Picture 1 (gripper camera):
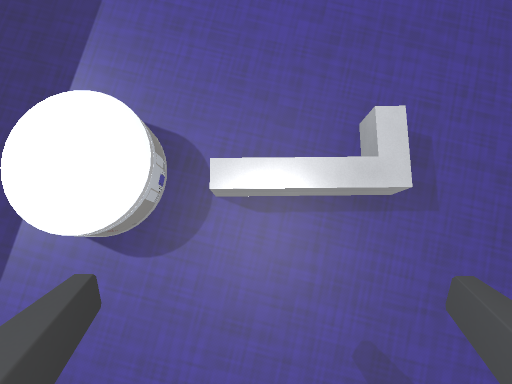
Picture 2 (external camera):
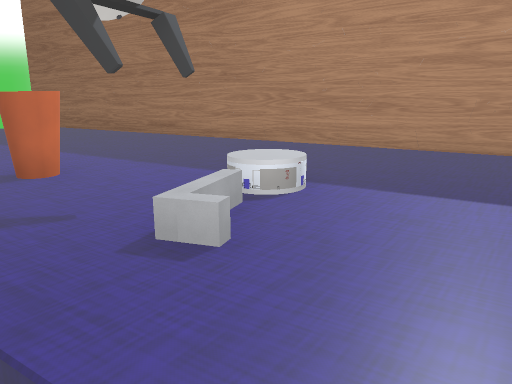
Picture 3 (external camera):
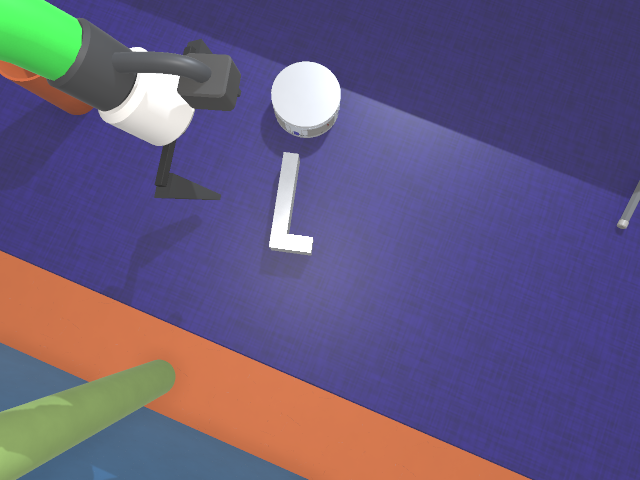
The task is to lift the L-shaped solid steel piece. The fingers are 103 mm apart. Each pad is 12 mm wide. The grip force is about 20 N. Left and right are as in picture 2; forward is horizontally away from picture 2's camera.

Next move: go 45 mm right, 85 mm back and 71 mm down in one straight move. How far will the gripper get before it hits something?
All the way
